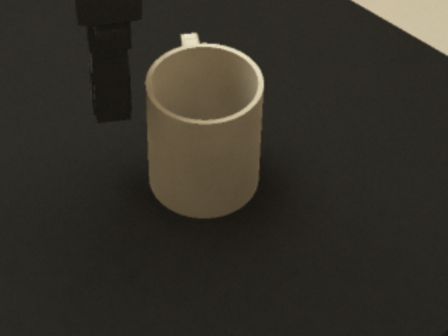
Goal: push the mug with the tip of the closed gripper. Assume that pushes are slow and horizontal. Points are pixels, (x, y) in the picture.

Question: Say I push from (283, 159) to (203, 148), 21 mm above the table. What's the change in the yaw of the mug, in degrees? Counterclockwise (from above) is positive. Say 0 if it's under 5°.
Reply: 0
